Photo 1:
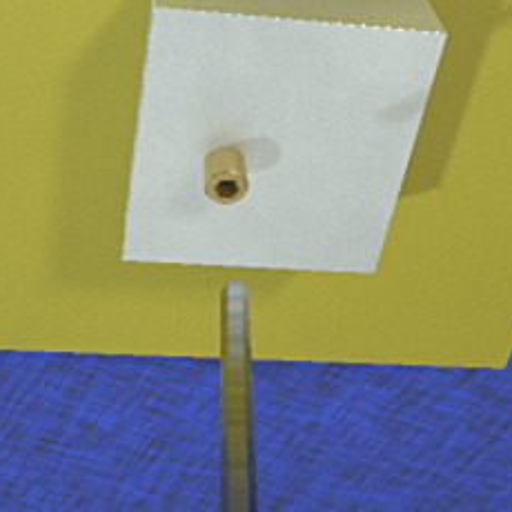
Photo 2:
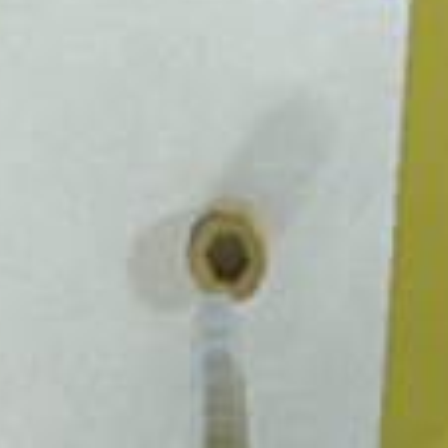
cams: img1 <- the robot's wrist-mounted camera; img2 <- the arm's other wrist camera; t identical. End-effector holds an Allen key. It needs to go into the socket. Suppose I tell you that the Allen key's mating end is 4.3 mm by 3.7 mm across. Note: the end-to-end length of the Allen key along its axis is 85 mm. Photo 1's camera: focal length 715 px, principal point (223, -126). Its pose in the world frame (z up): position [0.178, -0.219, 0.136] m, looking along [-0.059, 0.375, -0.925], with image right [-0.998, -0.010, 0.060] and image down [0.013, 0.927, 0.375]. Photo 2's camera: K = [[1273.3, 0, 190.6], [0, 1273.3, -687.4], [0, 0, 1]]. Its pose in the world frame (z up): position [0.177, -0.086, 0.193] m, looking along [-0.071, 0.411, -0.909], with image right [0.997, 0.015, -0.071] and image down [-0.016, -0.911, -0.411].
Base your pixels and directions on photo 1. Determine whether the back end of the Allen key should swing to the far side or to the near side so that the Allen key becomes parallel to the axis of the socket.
far side
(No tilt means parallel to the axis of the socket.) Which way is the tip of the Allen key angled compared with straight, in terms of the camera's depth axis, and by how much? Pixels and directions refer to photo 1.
Away from the camera, 8°
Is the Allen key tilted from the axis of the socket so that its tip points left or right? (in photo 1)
right
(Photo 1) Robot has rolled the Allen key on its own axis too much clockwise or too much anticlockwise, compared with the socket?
anticlockwise
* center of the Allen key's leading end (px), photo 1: (234, 290)
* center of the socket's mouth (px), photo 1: (226, 189)
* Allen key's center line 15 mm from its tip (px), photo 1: (236, 382)
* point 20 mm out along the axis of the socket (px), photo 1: (235, 291)
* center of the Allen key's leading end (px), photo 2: (216, 316)
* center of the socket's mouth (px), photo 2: (227, 257)
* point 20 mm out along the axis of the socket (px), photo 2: (216, 319)
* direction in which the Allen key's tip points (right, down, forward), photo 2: [0.01, 0.29, 0.96]
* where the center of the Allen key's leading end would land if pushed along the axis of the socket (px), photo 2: (227, 256)
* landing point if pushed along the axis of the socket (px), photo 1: (226, 189)
